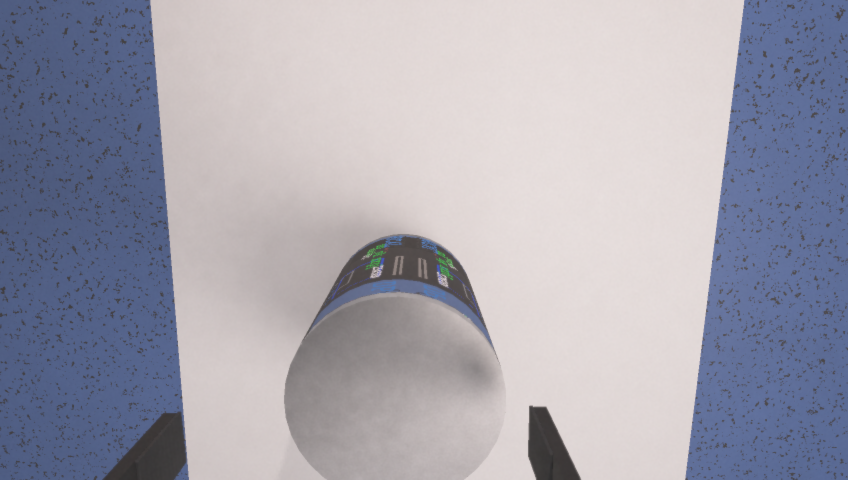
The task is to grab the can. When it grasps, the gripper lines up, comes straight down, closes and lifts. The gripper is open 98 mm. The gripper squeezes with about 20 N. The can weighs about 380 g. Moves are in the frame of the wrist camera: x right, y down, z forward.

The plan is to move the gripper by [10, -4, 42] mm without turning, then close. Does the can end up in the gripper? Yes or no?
Yes

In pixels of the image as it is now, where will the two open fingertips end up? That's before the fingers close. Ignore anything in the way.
[264, 381] and [532, 377]

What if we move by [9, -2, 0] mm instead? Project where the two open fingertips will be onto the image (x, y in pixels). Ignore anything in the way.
[217, 430] and [561, 424]

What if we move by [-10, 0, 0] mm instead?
[149, 436] and [493, 430]

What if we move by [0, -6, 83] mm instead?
[270, 353] and [491, 350]

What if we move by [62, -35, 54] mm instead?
[408, 294] and [660, 290]
